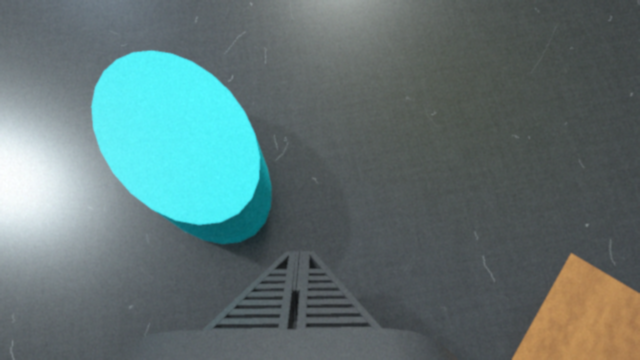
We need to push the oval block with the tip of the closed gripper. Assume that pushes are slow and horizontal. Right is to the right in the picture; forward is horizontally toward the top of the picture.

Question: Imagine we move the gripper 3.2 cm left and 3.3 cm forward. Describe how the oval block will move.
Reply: It slides along with almost no turn.
